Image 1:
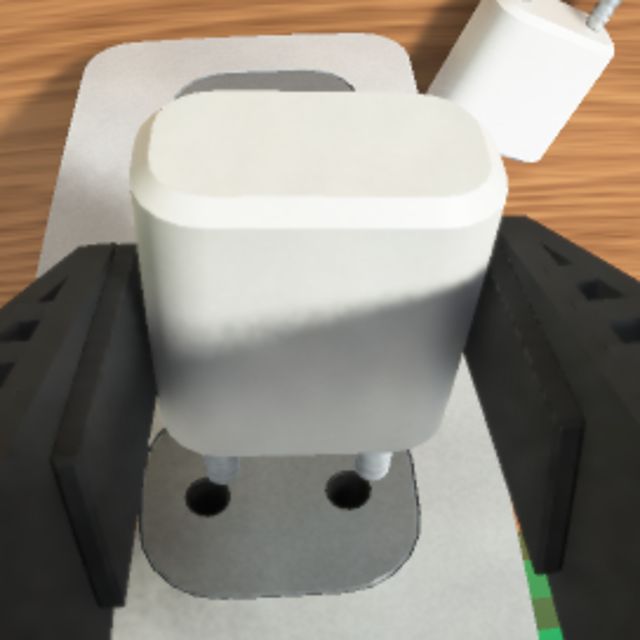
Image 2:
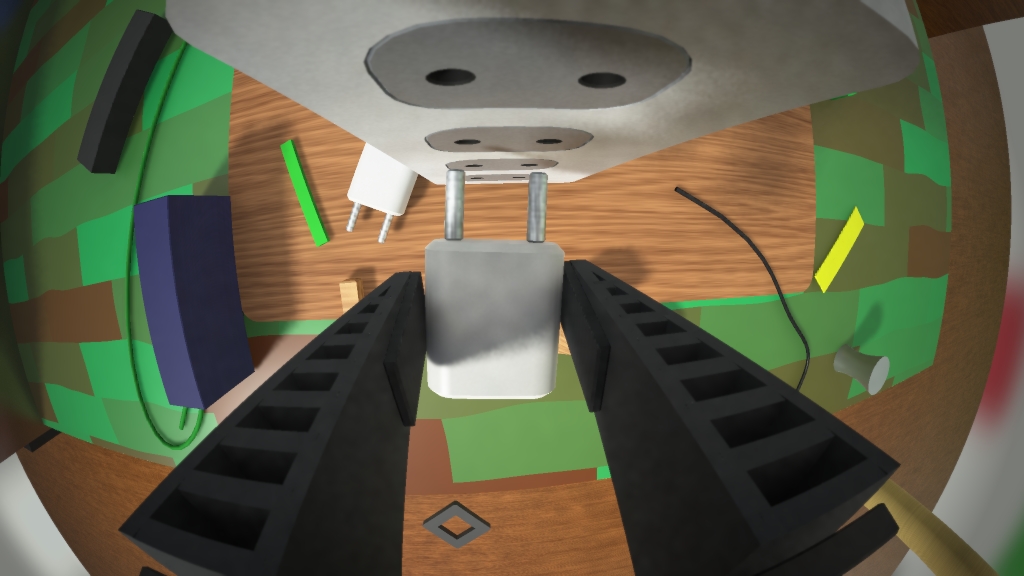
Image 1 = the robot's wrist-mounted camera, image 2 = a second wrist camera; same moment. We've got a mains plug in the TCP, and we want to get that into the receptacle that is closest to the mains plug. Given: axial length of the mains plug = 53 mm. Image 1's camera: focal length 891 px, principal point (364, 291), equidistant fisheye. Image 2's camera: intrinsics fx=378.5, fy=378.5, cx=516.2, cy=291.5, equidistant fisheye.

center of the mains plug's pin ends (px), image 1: (297, 470)
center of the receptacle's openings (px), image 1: (277, 493)
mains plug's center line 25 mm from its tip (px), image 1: (305, 348)
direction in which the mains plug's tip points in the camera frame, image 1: [-0.09, 0.67, 0.73]
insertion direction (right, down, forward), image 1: [-0.04, 0.67, 0.74]
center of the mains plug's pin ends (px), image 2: (497, 170)
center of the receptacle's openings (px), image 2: (508, 141)
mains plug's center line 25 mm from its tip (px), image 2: (493, 278)
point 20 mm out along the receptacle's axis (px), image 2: (510, 226)
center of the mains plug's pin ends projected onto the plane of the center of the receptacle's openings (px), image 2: (496, 140)
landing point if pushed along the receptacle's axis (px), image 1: (298, 497)
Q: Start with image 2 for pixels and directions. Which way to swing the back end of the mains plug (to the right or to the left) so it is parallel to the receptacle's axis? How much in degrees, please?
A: right, 3 deg
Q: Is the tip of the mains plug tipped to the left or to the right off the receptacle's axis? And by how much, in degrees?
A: right, 3 deg
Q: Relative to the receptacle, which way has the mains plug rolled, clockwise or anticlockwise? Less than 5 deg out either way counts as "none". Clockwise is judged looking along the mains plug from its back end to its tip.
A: none
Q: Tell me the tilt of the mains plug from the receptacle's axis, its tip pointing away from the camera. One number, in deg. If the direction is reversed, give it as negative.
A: 0
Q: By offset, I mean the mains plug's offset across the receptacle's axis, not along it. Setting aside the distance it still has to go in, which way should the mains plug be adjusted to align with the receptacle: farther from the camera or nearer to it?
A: Farther
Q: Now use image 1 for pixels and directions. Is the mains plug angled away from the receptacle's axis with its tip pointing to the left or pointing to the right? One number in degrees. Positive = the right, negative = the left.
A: -3
